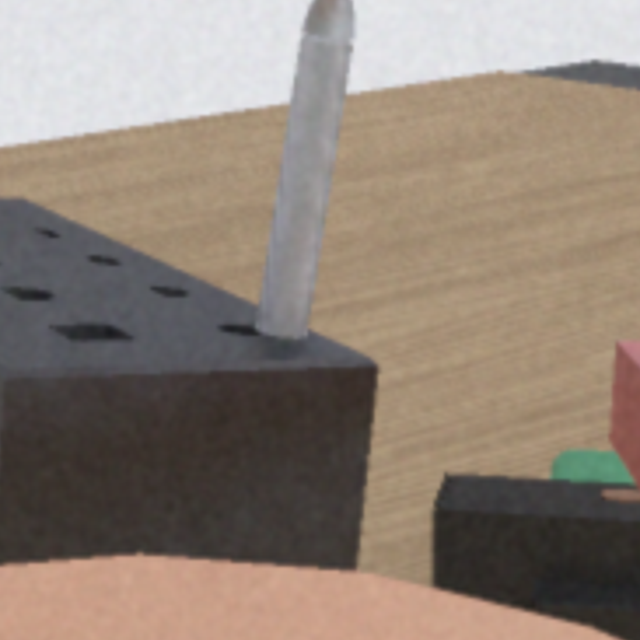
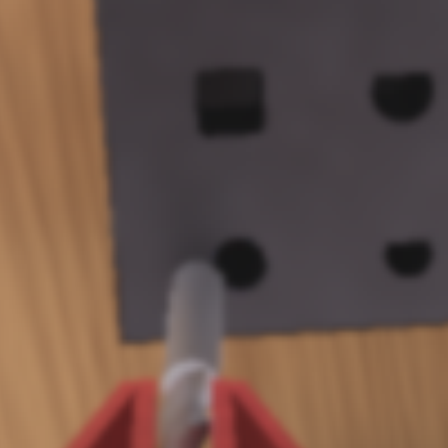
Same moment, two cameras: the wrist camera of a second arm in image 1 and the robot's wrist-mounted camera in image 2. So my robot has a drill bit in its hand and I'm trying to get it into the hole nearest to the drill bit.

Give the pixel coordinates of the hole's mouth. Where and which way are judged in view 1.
(243, 328)
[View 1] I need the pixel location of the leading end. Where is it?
(280, 336)
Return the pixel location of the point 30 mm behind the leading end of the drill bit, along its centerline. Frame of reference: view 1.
(324, 54)
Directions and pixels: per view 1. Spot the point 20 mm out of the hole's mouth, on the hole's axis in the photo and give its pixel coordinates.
(261, 144)
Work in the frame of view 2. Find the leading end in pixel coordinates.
(197, 284)
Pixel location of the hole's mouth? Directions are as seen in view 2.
(239, 265)
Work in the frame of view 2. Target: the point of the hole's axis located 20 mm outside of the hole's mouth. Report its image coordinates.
(245, 317)
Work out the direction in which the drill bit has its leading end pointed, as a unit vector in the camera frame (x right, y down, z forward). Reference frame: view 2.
[0.03, -0.31, 0.95]
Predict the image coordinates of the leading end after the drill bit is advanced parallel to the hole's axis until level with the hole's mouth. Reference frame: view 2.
(197, 283)
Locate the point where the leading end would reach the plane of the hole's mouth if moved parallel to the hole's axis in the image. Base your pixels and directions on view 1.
(280, 338)
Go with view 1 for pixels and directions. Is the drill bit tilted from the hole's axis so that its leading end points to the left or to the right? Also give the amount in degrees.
Left, 3 degrees
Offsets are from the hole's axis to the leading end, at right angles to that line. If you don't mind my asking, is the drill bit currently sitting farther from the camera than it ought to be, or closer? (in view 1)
closer
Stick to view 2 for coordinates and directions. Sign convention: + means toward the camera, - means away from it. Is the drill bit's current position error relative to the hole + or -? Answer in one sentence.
The error is -.
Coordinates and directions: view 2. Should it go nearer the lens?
Yes
